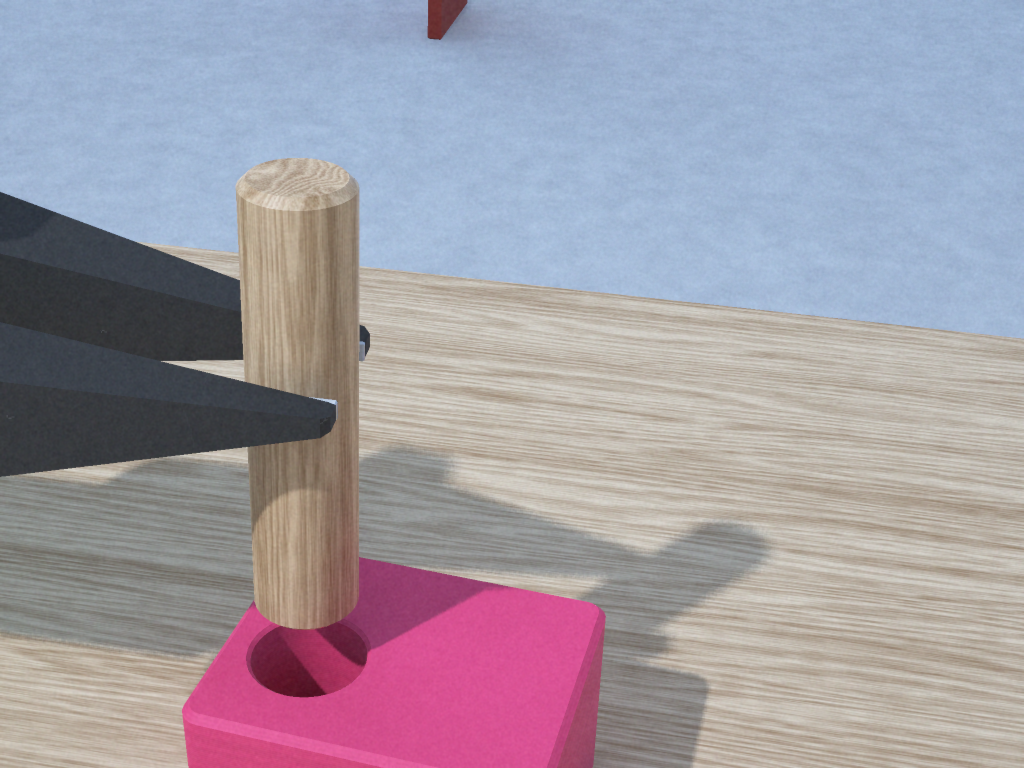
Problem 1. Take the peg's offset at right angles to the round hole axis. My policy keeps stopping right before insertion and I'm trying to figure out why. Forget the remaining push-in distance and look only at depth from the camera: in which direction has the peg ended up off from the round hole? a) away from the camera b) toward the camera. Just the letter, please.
a
